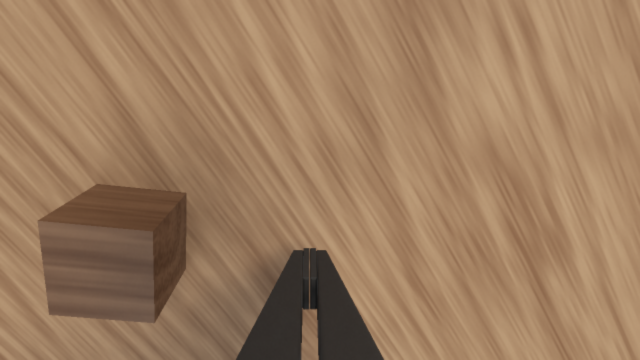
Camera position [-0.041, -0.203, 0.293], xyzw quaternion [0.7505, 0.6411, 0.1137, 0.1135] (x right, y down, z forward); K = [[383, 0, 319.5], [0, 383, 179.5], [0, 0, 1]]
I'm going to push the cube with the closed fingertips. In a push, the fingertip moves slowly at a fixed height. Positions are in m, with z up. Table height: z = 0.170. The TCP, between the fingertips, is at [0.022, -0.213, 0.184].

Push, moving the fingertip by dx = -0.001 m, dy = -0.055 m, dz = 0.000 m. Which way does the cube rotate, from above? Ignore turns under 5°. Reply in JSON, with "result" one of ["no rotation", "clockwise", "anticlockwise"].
{"result": "clockwise"}

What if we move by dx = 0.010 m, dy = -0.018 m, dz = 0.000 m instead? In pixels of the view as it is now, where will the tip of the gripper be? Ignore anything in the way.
[261, 294]
